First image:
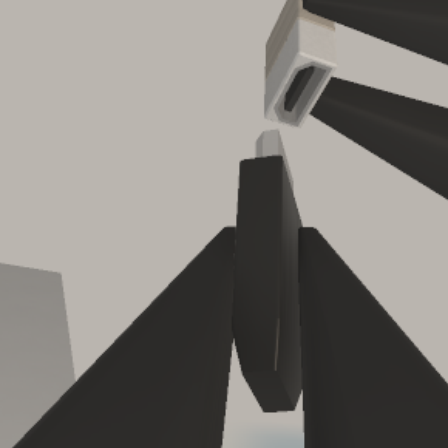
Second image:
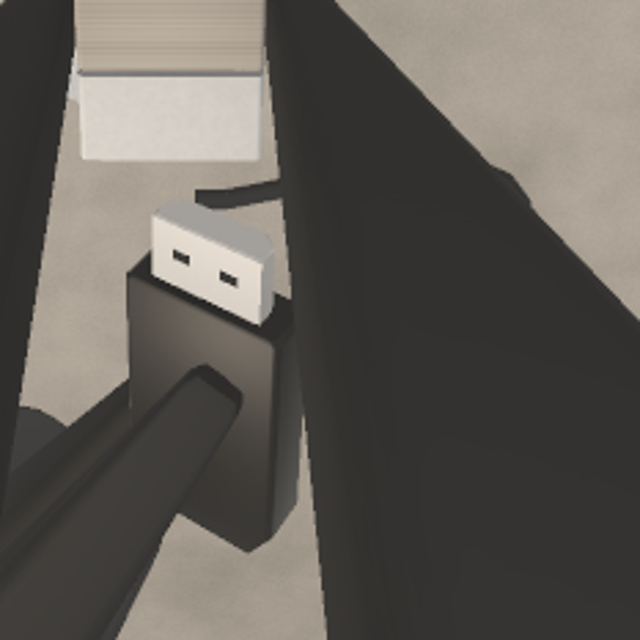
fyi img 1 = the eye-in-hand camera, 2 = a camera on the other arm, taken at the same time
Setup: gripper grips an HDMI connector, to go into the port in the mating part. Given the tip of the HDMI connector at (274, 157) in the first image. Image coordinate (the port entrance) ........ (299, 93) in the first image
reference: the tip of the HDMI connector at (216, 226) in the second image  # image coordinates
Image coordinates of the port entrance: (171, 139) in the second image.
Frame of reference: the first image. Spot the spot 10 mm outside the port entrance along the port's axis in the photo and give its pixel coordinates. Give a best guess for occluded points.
(299, 131)

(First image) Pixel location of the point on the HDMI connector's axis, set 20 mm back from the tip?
(272, 245)

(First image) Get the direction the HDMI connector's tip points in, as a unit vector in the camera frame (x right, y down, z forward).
[0.01, -0.80, 0.60]

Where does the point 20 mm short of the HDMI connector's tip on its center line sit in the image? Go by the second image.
(214, 362)

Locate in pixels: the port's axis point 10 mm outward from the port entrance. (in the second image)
(172, 218)

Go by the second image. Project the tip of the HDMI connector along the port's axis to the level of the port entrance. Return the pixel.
(218, 121)

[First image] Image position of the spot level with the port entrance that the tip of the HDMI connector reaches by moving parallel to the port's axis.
(275, 106)

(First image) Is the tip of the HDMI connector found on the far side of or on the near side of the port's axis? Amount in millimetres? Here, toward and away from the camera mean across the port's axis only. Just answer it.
3.2 mm to the far side

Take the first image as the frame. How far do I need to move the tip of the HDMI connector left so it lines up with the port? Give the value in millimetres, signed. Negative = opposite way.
-4.6

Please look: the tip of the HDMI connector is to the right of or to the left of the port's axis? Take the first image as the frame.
left

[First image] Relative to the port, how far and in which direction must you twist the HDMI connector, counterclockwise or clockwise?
Twist it 34° clockwise.

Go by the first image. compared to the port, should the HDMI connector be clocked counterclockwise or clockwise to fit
clockwise
